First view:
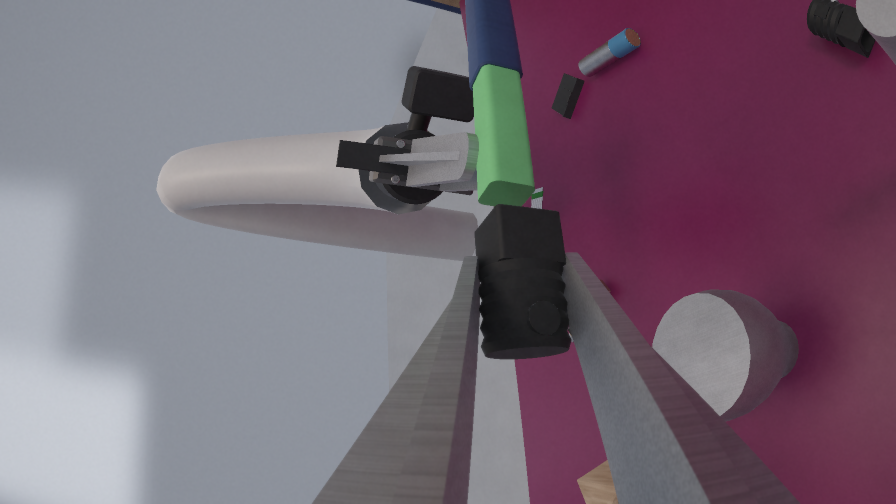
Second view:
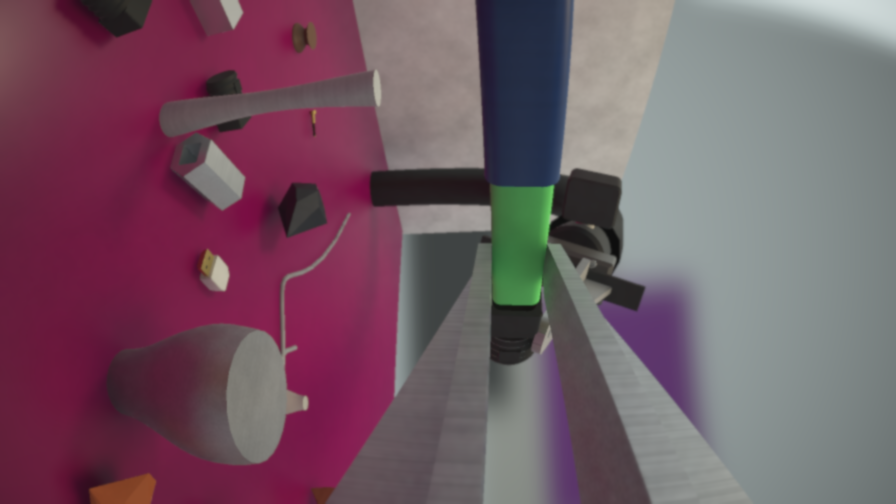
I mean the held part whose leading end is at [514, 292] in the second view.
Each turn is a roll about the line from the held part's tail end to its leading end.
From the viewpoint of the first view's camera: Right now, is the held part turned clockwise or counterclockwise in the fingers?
Clockwise
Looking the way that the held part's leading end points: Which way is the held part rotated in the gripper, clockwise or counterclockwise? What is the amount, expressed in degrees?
Clockwise, 22 deg
